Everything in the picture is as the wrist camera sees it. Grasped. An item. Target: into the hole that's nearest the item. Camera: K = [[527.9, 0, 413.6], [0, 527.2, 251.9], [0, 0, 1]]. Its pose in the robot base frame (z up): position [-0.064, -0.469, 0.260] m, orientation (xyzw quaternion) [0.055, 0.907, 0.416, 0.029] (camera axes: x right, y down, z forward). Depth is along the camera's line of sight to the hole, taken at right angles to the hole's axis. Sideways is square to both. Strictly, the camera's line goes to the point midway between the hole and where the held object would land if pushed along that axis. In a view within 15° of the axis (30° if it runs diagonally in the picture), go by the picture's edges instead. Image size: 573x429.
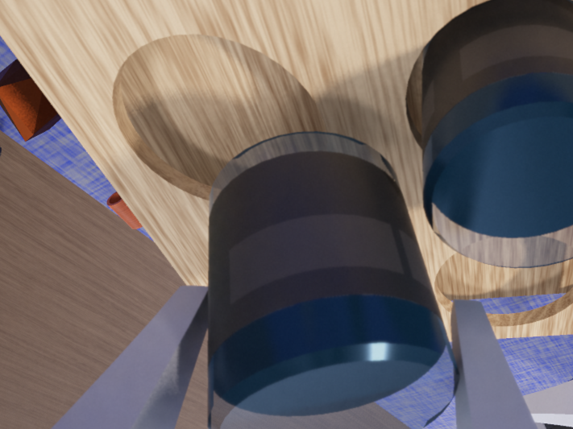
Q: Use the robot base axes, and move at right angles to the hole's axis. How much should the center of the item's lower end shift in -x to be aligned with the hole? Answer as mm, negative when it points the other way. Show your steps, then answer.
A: Move right ≈ -26.0 mm, along [-0.86, 0.51, 0.00]
Move away from the camera ≈ 4.3 mm, along [0.51, 0.86, 0.00]
x: -26.0 × -0.86 + 4.3 × 0.51 = 24.6 mm
Answer: -24.6
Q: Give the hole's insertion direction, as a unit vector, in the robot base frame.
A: [0.00, 0.00, -1.00]
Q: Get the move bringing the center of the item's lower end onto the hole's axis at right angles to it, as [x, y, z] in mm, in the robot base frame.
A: [24.5, -9.7, 0.0]
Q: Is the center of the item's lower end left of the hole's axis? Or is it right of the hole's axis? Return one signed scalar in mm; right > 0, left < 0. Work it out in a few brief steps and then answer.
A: Leading end at (308, 202), hole at (224, 133)
Gap along the axis ≈ 21.0 mm
Pushed straight in, it lands at (318, 152)
Its miss has a component of 95.5 px right
Scale that way ≈ 3.67 px/mm
Offset = 95.5 / 3.67 = 26.0 mm
Answer: 26.0
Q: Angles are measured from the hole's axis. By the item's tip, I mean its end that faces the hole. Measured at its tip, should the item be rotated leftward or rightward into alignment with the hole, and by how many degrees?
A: Rightward, 13°
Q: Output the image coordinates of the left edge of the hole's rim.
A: (112, 96)
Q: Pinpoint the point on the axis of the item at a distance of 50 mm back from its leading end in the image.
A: (334, 371)
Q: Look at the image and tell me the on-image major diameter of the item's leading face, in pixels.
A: 174 px
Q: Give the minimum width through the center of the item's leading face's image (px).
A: 123 px
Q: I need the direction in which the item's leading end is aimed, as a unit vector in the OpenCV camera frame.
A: [-0.23, -0.76, 0.61]
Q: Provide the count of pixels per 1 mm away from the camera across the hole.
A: 2.7
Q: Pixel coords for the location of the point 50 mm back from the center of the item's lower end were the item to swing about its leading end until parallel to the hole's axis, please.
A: (274, 373)
